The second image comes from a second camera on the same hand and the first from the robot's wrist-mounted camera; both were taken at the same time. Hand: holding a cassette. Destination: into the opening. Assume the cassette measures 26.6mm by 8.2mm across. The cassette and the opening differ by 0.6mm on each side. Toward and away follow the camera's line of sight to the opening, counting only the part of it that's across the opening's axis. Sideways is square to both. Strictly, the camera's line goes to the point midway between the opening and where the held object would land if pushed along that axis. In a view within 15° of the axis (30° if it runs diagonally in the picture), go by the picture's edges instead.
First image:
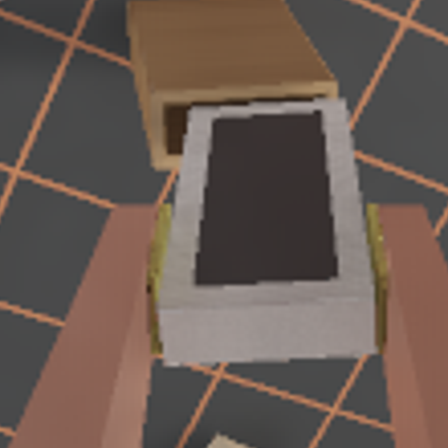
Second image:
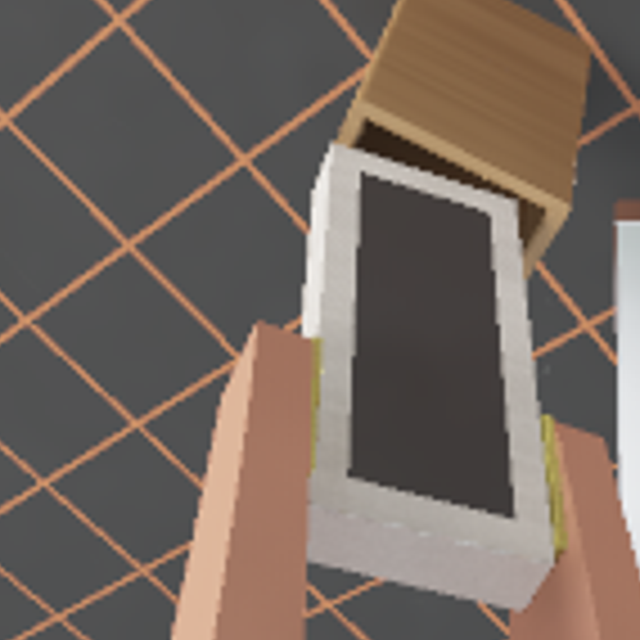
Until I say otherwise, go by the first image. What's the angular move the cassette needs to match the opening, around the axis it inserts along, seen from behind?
4 degrees clockwise
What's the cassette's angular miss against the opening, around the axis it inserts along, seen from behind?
4 degrees counterclockwise
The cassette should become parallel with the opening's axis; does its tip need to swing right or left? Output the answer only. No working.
Left
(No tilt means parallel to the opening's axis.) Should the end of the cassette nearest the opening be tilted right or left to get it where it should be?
left
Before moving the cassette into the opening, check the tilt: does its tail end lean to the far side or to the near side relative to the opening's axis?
Near side
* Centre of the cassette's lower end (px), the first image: (269, 125)
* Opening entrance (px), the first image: (245, 125)
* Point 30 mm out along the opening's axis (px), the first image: (276, 199)
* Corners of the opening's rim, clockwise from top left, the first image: (165, 105), (324, 95), (323, 145), (167, 156)
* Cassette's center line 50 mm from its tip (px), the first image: (268, 265)
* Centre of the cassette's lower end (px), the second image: (414, 195)
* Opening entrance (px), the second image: (443, 194)
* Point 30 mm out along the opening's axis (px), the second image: (410, 312)
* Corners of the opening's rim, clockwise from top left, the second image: (366, 121), (548, 212), (516, 263), (340, 176)
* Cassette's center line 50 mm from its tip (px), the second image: (418, 445)
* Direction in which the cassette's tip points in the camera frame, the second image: [-0.01, -0.70, 0.71]
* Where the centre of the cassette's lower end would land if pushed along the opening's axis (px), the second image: (417, 187)
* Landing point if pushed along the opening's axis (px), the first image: (266, 120)
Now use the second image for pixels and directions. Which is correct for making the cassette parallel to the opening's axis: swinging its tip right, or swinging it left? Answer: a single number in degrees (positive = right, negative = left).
10
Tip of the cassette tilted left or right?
Left
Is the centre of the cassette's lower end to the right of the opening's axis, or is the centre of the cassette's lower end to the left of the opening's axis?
Left
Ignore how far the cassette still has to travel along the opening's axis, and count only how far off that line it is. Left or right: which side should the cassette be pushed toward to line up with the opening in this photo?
right
